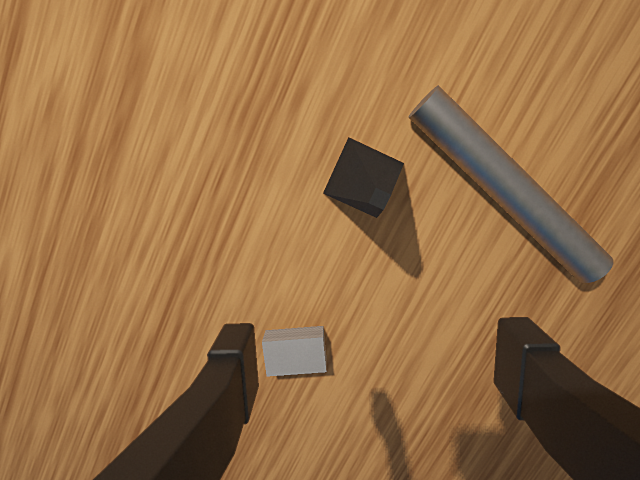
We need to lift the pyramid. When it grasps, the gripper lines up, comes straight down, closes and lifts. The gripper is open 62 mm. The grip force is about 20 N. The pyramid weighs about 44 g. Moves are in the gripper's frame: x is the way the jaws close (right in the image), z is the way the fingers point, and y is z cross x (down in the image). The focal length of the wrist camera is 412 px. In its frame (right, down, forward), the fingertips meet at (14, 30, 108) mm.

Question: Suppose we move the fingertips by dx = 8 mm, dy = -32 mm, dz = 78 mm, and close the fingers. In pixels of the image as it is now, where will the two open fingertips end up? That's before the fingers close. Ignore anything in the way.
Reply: (302, 194) and (448, 189)

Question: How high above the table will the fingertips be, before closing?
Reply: 77 mm

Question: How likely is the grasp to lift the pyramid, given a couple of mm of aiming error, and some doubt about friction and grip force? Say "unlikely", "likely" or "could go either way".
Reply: likely

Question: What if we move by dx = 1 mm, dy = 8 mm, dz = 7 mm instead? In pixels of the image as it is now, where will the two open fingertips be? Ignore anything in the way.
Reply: (266, 369) and (487, 364)

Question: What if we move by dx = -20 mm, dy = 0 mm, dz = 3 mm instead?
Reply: (186, 352) and (416, 348)

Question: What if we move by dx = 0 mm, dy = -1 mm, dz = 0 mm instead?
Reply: (256, 352) and (495, 347)

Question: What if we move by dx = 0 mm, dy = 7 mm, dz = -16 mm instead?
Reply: (247, 419) and (519, 415)

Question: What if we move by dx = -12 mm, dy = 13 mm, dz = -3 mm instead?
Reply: (212, 407) and (448, 404)

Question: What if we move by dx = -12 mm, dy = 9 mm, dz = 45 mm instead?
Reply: (248, 317) and (414, 313)

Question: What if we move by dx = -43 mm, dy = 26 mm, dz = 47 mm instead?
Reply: (174, 356) and (332, 353)
